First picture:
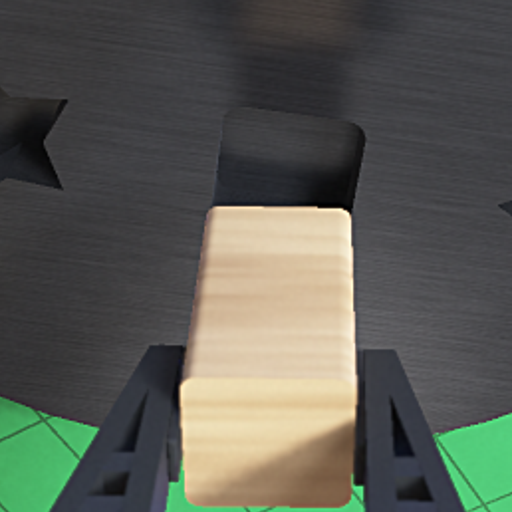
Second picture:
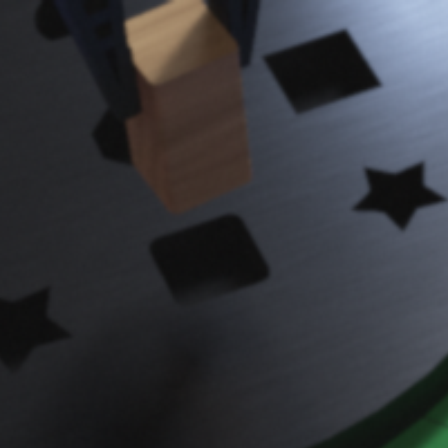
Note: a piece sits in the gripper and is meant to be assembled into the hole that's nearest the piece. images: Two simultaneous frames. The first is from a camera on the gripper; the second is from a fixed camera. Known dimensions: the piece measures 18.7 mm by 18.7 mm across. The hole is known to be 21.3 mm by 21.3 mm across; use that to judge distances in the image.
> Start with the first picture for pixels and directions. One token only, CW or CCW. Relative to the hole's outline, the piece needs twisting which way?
CW

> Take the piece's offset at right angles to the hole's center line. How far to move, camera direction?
1.1 mm away from the camera.

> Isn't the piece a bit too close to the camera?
Yes

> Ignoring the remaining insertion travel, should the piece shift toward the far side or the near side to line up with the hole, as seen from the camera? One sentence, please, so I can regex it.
It should shift toward the far side.
